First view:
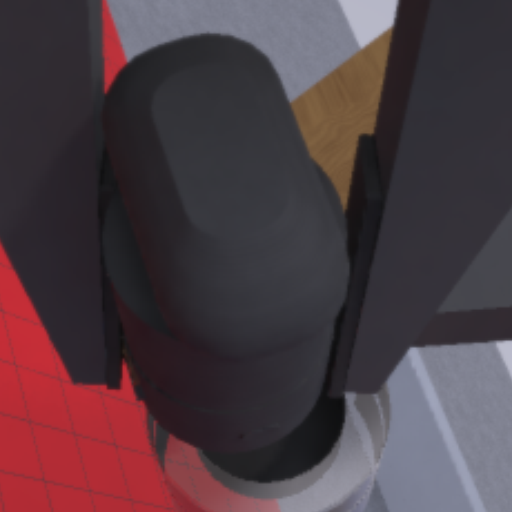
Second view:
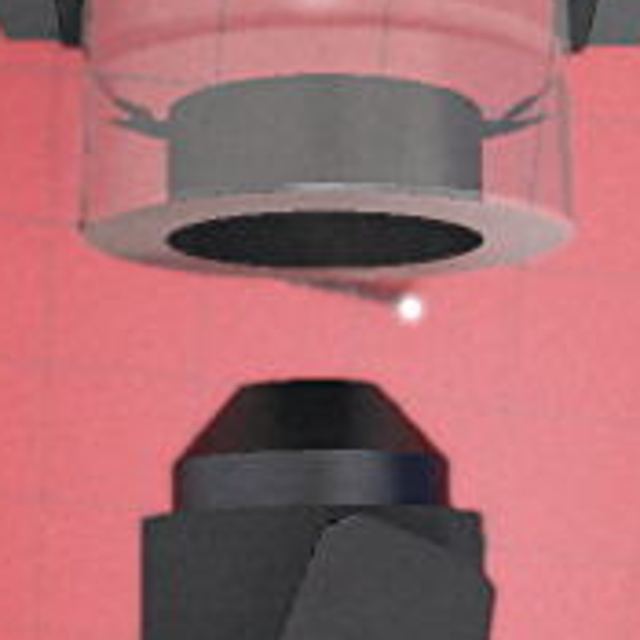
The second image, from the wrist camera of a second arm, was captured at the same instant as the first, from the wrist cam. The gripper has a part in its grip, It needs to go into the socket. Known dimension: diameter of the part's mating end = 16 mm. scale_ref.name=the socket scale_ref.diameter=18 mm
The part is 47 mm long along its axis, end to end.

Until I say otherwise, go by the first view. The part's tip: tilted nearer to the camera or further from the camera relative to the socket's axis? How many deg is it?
1° further
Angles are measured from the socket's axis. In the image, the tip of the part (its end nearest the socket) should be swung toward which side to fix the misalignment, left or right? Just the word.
right
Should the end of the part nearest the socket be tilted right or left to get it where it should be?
right
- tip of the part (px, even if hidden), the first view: [230, 385]
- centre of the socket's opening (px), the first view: [266, 407]
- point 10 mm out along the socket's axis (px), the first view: [265, 375]
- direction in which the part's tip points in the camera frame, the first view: [0.09, 0.27, 0.96]
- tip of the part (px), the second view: [308, 386]
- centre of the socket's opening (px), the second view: [324, 242]
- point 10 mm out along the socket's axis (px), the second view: [324, 420]
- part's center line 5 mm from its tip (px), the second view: [310, 474]
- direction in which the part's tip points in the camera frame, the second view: [-0.01, -0.97, 0.24]
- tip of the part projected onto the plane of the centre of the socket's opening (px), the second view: [308, 254]
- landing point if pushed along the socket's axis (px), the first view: [233, 409]
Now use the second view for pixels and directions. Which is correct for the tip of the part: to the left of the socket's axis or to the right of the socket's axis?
left
